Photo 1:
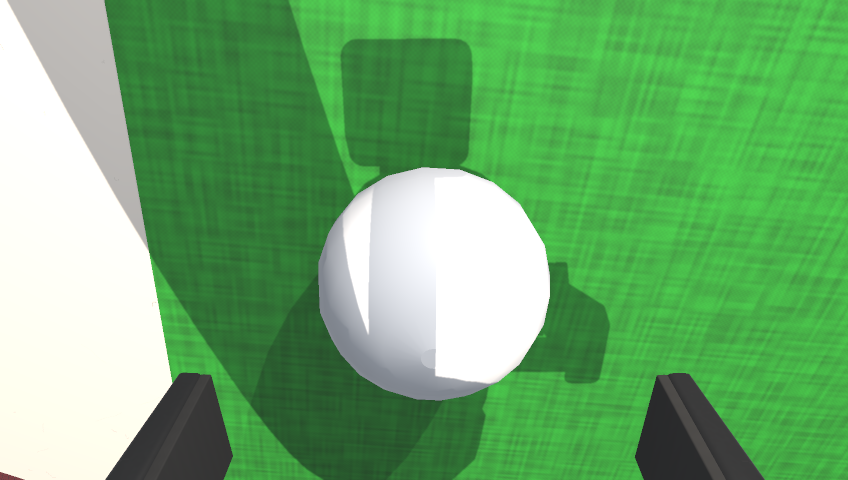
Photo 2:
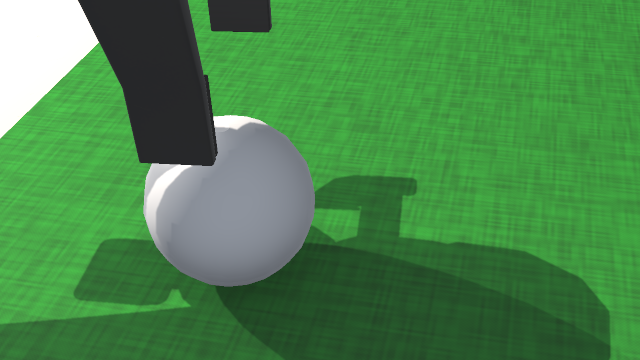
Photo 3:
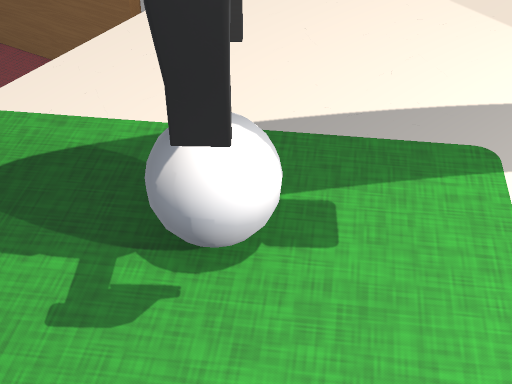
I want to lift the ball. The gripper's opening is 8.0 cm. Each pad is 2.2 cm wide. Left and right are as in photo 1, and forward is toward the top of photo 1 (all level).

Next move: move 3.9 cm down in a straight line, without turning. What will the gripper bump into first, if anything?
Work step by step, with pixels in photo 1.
Path of the gripper's tip: (432, 416) to (432, 298)
Height above the table: 7.8 cm to 3.9 cm
Nothing is in the way.
Answer: Nothing
